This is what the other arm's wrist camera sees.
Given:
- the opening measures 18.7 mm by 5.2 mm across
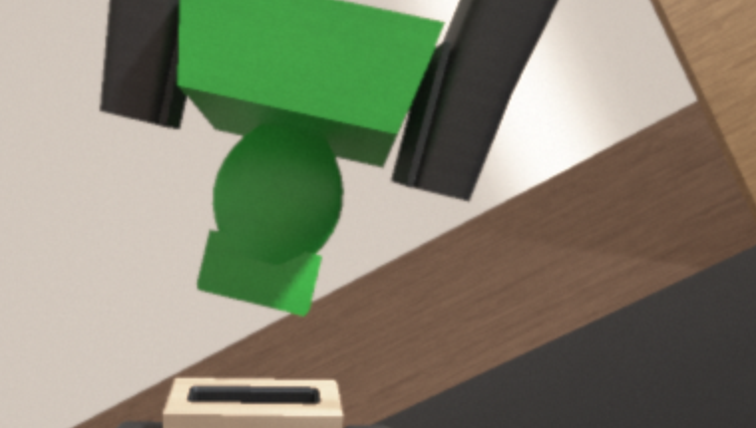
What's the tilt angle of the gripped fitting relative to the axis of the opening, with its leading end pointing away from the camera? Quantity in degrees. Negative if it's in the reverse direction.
-14
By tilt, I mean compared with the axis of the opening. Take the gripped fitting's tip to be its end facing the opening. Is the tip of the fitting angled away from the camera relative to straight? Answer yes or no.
no
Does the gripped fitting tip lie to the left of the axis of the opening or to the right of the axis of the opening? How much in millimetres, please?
left, 0.5 mm
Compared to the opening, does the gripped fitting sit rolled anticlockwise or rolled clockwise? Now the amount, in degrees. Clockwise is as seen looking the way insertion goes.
clockwise, 7 degrees
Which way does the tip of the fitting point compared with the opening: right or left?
Left
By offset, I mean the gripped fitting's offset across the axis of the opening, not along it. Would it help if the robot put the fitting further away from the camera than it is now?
No
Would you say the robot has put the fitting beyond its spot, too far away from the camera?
Yes
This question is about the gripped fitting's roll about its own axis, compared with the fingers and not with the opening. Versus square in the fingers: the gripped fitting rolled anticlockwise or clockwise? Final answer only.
clockwise
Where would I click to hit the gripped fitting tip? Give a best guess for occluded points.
(252, 302)
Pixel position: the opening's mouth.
(254, 394)
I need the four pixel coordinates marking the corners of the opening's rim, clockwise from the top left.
(194, 386), (315, 388), (316, 402), (190, 400)
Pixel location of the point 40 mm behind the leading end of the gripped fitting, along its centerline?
(311, 54)
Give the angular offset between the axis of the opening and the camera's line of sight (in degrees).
66 degrees
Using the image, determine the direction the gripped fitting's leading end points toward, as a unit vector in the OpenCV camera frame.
[-0.23, 0.97, -0.01]
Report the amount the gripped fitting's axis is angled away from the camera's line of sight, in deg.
87 degrees
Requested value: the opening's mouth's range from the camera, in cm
11.4 cm
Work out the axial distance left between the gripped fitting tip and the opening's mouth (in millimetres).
12.5 mm
